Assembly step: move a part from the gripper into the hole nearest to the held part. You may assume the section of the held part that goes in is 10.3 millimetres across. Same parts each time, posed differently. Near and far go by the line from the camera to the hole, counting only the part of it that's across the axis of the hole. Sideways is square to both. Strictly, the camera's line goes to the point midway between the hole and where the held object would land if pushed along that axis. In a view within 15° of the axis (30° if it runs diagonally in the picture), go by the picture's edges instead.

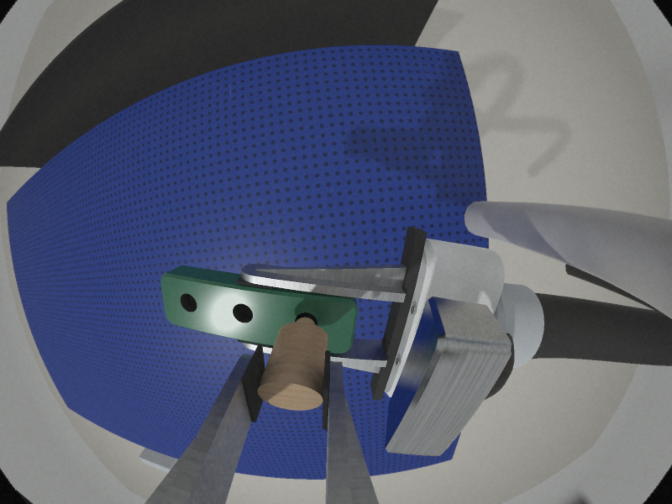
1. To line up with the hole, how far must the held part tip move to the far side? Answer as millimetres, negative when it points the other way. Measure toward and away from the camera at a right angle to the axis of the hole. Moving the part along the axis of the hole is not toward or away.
-1
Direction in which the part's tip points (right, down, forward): [0.01, -0.21, 0.98]
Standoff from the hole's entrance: 2 mm

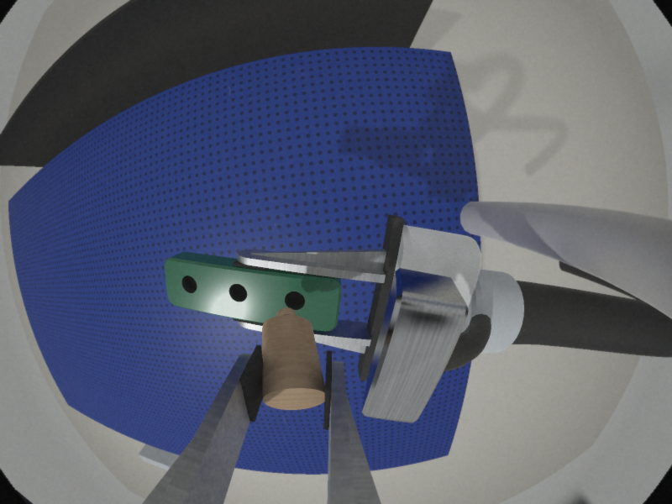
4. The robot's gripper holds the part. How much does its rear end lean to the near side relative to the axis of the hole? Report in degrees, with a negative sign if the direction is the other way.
-4
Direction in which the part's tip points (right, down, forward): [-0.21, -0.36, 0.91]
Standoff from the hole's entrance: 19 mm

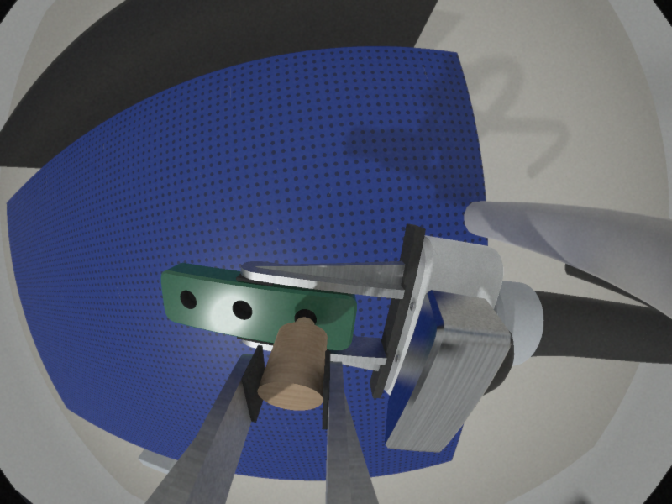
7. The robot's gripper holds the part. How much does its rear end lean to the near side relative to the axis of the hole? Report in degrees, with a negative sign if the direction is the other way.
0
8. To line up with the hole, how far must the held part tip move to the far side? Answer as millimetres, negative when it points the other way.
-2
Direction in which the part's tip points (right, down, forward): [0.00, -0.21, 0.98]
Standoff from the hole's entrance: 3 mm

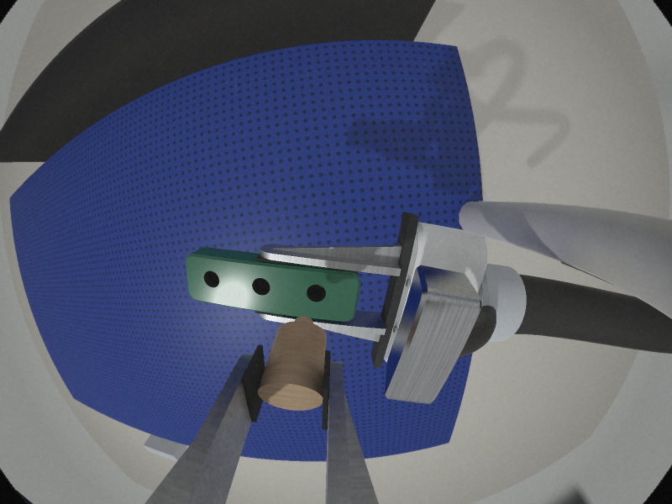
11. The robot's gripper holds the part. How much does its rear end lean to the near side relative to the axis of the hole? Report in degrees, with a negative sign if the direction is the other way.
2
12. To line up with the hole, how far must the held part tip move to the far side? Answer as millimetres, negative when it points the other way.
-5
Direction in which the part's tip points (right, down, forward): [-0.01, -0.23, 0.97]
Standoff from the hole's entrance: 28 mm

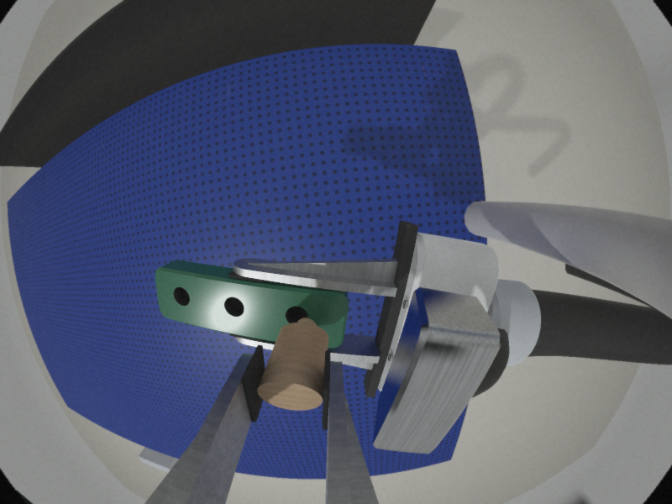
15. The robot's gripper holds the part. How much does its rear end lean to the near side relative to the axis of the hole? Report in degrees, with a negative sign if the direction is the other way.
0
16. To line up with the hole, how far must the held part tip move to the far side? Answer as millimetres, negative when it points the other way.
-3
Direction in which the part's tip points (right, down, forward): [0.02, -0.20, 0.98]
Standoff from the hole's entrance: 3 mm

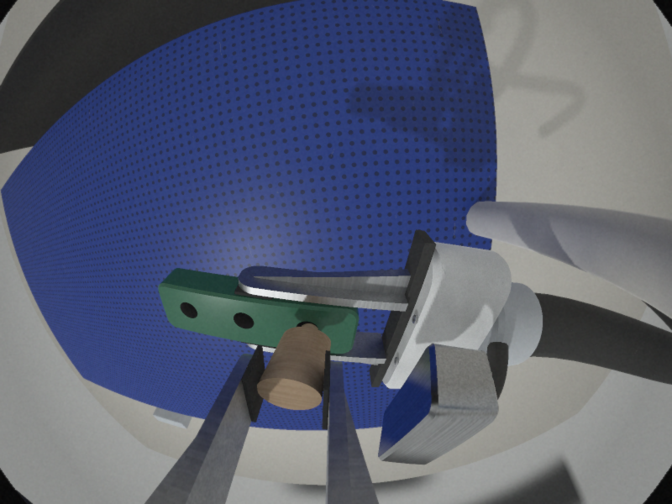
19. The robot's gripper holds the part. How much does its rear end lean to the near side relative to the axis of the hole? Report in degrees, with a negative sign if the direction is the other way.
18
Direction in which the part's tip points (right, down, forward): [0.05, -0.11, 0.99]
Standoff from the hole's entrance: 2 mm

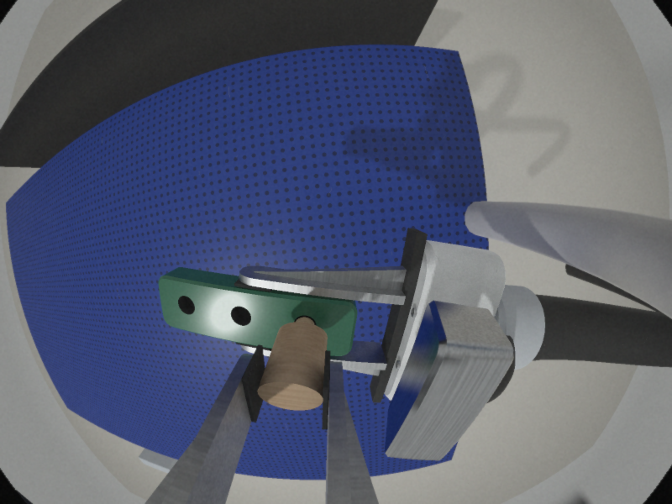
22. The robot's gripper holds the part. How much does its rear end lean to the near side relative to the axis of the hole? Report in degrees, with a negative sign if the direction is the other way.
0
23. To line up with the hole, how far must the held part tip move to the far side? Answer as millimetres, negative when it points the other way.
0
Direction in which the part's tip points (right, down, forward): [0.00, -0.21, 0.98]
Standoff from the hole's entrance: 0 mm

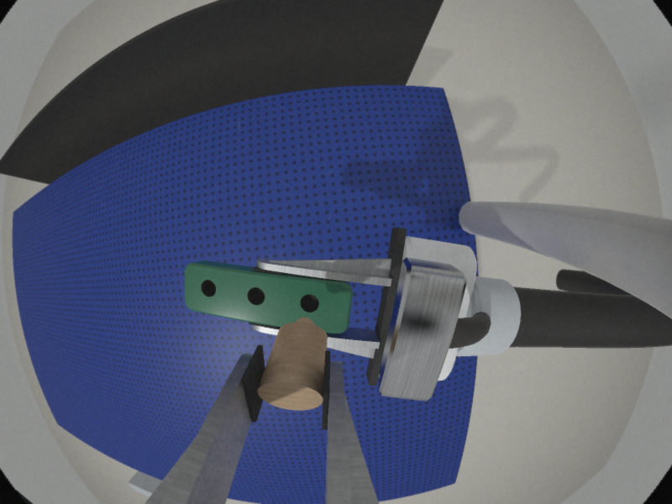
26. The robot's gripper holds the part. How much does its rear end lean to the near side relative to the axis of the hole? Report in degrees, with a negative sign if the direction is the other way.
-9
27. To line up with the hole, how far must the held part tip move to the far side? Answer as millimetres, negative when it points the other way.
-3
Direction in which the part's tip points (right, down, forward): [0.00, -0.21, 0.98]
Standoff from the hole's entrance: 29 mm
